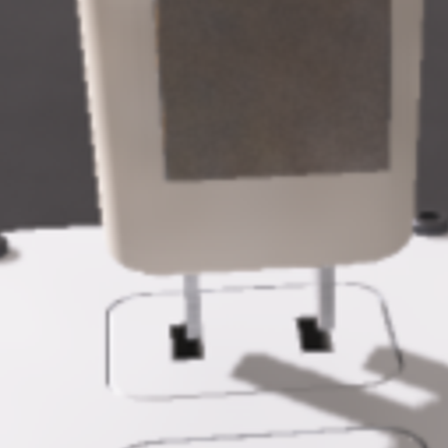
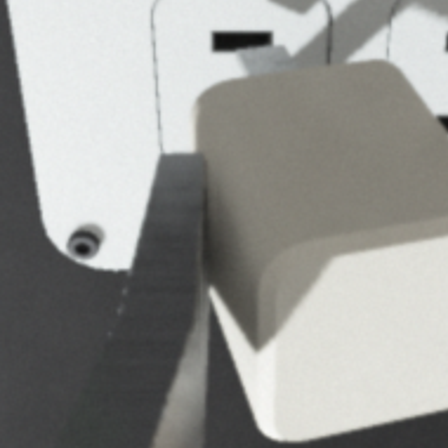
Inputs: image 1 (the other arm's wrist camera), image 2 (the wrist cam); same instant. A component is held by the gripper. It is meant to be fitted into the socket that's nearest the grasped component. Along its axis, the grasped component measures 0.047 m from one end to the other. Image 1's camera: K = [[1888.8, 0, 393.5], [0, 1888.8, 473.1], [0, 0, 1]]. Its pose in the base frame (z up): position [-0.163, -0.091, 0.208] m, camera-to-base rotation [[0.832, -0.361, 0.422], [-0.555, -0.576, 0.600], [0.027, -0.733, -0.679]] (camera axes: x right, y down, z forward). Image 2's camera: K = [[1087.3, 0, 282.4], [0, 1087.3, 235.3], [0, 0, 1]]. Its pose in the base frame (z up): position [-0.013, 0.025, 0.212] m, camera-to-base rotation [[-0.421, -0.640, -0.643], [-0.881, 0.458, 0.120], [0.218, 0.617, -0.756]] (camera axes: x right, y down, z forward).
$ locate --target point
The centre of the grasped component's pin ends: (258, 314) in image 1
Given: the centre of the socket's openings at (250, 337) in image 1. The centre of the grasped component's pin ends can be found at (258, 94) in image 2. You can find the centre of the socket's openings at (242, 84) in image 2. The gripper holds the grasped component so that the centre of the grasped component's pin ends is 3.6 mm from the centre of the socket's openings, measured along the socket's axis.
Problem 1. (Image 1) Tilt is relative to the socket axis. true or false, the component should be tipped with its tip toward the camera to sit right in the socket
true
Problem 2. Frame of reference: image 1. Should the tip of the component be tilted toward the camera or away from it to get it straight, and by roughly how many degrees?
Toward the camera, 15°
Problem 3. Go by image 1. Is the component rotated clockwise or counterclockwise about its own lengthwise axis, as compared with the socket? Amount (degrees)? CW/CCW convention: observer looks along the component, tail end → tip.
0 deg
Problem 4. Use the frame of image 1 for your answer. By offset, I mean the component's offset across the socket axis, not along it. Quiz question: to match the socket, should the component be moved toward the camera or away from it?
Away from it
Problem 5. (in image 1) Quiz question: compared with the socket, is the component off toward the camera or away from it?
Toward it
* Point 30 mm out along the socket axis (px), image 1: (238, 45)
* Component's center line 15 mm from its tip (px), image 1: (254, 193)
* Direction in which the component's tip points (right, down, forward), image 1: [-0.03, 0.68, 0.73]
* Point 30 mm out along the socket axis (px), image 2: (240, 224)
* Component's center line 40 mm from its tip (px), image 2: (364, 294)
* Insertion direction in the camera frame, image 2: [-0.02, -0.63, 0.78]
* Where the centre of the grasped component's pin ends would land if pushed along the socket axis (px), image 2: (258, 79)
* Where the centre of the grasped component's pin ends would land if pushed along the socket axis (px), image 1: (260, 347)
